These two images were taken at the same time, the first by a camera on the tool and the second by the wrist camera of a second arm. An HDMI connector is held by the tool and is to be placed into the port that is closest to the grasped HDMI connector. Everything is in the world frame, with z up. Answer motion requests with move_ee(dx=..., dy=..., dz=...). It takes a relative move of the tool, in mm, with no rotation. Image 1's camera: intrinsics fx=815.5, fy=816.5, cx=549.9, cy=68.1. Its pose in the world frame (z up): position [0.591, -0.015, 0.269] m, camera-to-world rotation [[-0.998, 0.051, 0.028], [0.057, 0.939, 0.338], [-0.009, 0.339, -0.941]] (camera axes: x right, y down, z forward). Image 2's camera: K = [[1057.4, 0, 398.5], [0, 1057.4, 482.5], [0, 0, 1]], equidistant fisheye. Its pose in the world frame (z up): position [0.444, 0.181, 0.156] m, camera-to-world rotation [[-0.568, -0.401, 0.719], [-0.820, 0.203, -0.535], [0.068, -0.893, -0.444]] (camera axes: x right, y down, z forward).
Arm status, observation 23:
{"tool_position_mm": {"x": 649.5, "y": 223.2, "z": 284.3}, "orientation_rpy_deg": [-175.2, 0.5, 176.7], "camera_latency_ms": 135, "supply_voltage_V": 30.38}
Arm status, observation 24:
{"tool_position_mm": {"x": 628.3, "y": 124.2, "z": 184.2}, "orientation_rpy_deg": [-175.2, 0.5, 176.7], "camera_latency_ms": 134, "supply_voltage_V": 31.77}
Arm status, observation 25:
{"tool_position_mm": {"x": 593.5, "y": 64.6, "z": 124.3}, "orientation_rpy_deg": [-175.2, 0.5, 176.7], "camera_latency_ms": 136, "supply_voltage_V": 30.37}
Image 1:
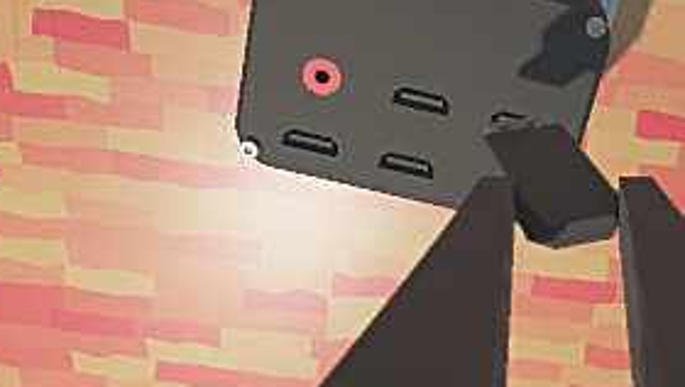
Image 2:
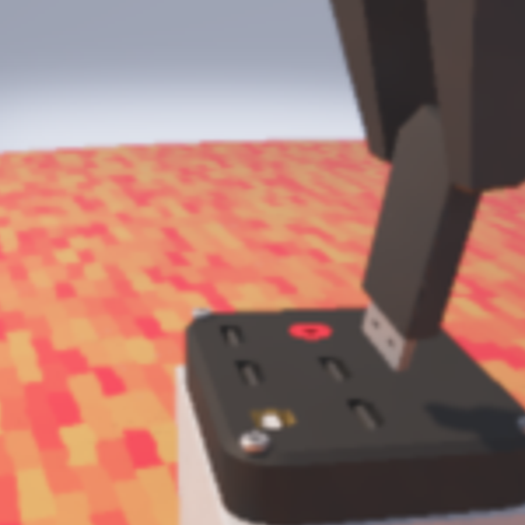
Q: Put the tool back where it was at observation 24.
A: move_ee(dx=34.8, dy=59.6, dz=59.9)
